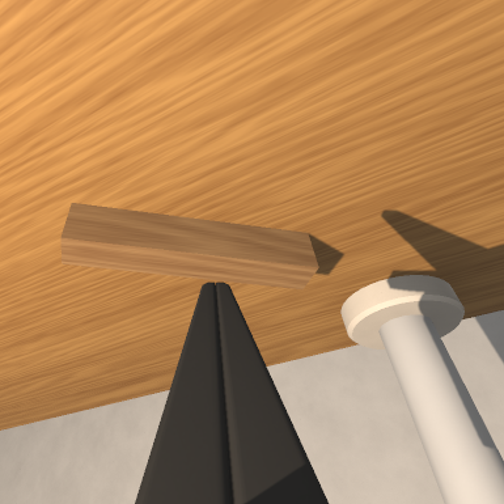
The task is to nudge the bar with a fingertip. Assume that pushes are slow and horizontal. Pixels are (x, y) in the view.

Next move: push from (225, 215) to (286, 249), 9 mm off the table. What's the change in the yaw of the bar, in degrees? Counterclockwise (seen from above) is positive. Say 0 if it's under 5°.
-8
